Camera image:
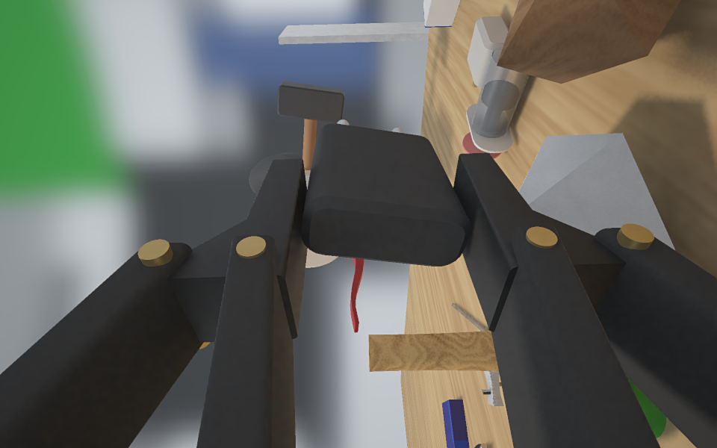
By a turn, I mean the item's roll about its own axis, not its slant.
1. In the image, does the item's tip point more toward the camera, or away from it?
away
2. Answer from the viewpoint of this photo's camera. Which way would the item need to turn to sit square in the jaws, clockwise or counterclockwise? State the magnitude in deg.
counterclockwise, 10.3°
